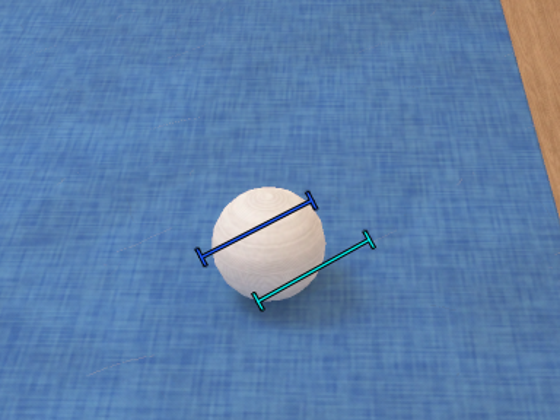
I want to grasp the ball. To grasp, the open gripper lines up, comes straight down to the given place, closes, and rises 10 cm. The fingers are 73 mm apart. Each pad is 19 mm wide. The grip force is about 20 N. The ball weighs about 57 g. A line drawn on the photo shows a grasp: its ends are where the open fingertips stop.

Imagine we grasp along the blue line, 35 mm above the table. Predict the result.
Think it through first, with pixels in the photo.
Open fingertips: (201, 257) and (311, 200)
Way in: clear.
The fingers overlap it by 22 mm from their tips.
Width at the pads: 53 mm
Once gripped, the pads press on it about 10° from head-on.
Weight: about 57 g
Center of mass: (268, 244), 7 mm horizontally from the middle of where it's gripped
The pads can hold that.
Answer: It's held firmly, and lifts cleanly.
